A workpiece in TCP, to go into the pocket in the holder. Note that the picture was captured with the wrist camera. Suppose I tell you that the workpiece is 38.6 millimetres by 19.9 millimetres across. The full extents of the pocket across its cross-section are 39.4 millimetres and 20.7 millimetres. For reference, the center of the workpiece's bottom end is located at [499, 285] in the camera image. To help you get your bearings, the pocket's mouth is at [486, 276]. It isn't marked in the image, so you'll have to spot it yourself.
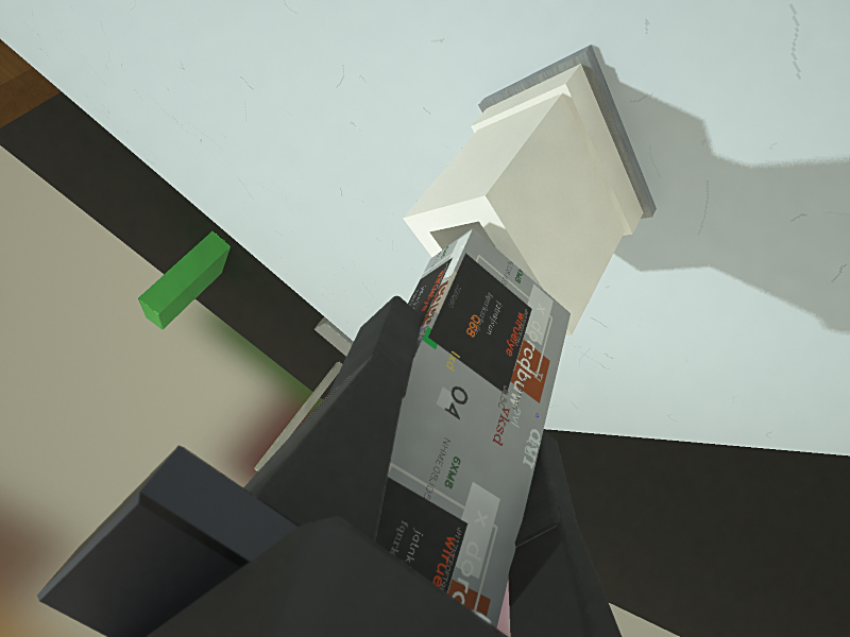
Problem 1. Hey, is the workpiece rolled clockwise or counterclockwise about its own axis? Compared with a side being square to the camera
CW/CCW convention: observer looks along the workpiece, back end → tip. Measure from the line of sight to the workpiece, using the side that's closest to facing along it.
Clockwise
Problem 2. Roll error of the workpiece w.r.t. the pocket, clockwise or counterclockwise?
Counterclockwise
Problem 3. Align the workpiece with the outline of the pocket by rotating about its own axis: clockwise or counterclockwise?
Clockwise
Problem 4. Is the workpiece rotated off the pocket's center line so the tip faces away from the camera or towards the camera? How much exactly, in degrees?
7° away
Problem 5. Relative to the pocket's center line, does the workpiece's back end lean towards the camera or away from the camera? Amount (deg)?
7° towards
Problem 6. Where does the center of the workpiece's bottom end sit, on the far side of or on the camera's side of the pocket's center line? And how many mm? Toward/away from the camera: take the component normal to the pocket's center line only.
5.5 mm to the camera's side
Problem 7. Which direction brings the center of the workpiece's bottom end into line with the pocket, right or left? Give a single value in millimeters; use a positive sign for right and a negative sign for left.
-4.7
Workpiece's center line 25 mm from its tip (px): [474, 355]
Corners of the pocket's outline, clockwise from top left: [429, 231], [479, 221], [543, 320], [492, 319]
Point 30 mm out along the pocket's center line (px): [436, 352]
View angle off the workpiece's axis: 50°
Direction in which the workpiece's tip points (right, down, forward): [0.36, -0.77, 0.54]
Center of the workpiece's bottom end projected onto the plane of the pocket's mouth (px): [505, 276]
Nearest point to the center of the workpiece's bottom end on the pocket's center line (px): [480, 285]
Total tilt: 12°
